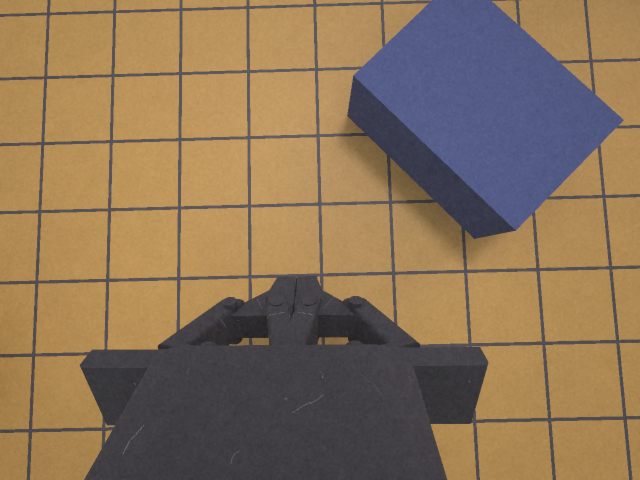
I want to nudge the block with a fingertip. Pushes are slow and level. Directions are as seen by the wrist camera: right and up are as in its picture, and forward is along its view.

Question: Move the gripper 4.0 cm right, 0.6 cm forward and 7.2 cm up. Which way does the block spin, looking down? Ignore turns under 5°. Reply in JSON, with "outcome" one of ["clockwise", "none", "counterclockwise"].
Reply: {"outcome": "clockwise"}

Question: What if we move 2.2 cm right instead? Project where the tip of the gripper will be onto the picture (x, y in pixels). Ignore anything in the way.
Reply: (356, 286)

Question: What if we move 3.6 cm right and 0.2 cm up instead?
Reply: (393, 280)
